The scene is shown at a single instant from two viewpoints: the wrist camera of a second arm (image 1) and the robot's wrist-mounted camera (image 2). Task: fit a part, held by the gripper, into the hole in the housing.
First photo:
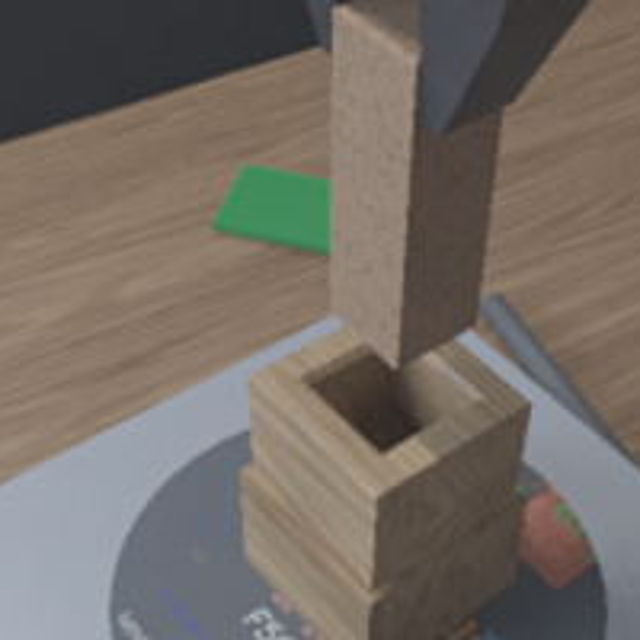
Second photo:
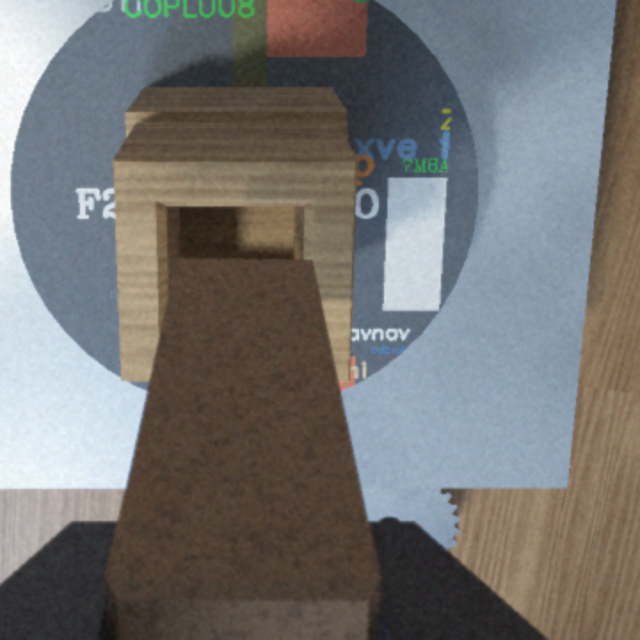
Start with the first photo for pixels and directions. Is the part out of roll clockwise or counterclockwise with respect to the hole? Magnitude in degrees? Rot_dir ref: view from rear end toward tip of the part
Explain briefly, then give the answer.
Across its tip, its midline runs from (366, 342) to (438, 304)
Matched to the hole, that would run from (366, 342) to (438, 304)
So it's rolled about 0°
Final answer: 0 degrees

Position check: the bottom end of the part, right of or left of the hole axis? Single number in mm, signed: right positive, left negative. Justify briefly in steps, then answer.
Tip at (403, 322), hole at (390, 388)
Gap along the axis ≈ 17.9 mm
Pushed straight in, it lands at (398, 391)
Its miss has a component of 7.5 px right
Scale that way ≈ 5.2 px/mm
Offset = 7.5 / 5.2 = 1.4 mm
Final answer: 1.4

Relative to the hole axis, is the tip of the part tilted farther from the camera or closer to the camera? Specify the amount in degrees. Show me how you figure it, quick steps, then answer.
If it were straight, the part would be seen about 47° from end-on
It's seen about 47° from end-on
Its rear end leans 47 - 47 = 0°
Final answer: 0 degrees
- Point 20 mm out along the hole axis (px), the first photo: (395, 311)
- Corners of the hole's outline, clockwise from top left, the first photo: (308, 379), (398, 331), (473, 396), (382, 449)
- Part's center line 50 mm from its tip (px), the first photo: (419, 81)
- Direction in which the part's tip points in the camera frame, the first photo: [-0.08, 0.66, 0.75]
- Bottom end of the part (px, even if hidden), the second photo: (244, 318)
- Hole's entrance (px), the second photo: (235, 274)
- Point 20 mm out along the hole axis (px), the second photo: (234, 329)
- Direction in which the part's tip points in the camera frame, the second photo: [0.00, -0.22, 0.97]
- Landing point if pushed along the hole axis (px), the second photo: (244, 271)

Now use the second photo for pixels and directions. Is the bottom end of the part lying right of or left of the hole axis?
Right

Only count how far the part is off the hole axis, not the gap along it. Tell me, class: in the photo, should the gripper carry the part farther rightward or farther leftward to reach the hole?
It should carry it farther leftward.
